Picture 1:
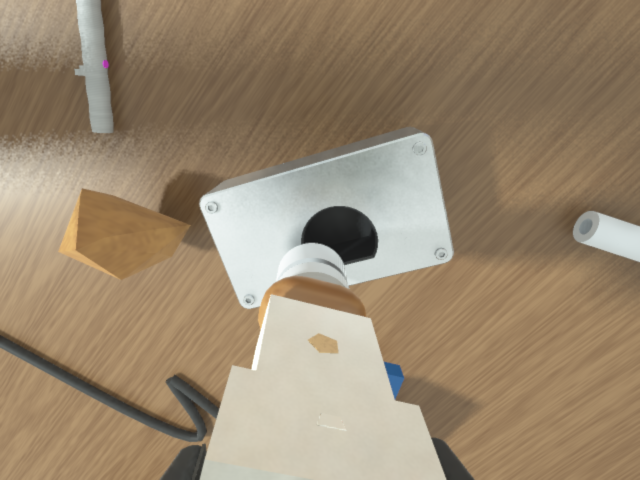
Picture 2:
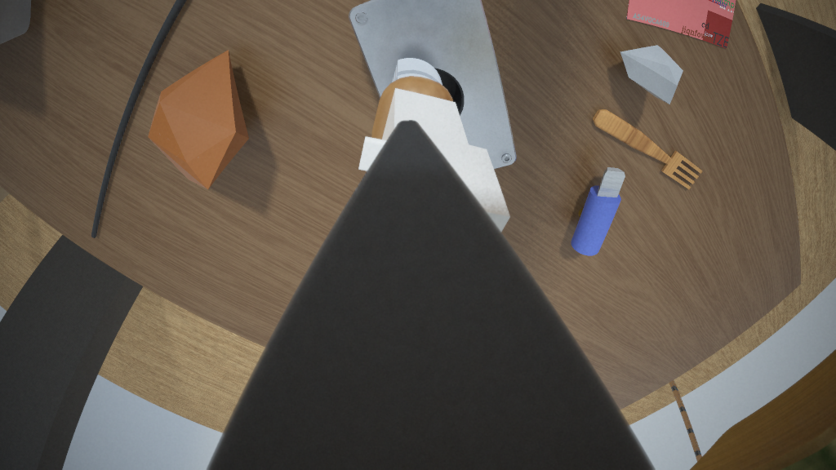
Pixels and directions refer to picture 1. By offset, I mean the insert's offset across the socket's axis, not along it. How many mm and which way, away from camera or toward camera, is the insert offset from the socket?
9.7 mm away from the camera.
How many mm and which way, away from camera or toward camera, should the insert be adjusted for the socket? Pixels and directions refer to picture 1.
9.7 mm toward the camera.
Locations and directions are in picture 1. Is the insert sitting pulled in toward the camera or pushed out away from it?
Pushed out away from the camera, 9.7 mm.
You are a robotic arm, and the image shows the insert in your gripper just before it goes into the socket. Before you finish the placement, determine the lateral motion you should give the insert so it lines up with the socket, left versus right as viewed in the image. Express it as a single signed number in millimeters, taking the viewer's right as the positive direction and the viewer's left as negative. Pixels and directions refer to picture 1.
+10.0 mm
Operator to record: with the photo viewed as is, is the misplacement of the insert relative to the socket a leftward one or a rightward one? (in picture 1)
Leftward
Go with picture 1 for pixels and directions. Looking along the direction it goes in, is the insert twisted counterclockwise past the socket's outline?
No.
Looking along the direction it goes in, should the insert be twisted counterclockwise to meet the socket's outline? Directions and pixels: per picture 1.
Yes.
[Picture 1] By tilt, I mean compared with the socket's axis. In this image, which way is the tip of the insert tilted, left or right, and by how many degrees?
Left, 5 degrees
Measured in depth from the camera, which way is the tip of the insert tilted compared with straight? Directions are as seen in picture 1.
Away from the camera
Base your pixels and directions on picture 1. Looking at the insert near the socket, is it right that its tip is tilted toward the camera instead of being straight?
No
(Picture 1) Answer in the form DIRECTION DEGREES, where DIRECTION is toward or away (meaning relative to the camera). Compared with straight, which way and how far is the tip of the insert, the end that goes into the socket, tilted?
away 2
